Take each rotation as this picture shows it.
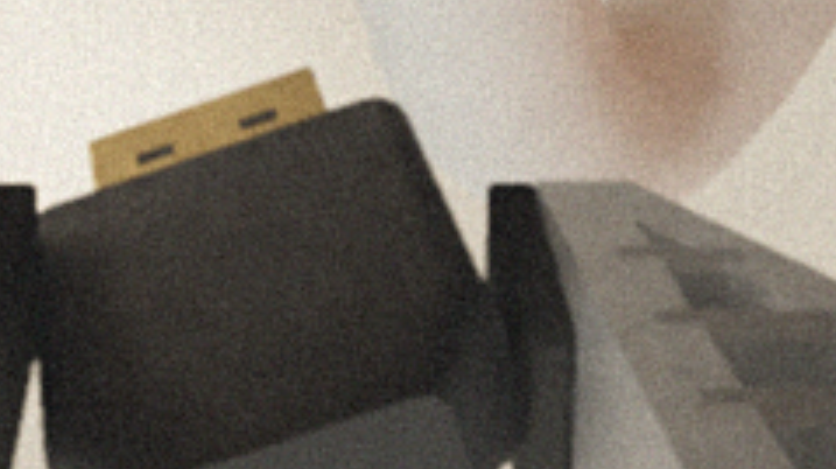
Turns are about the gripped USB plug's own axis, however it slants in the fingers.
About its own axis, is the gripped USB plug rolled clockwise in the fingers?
No
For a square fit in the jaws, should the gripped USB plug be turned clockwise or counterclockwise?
Clockwise
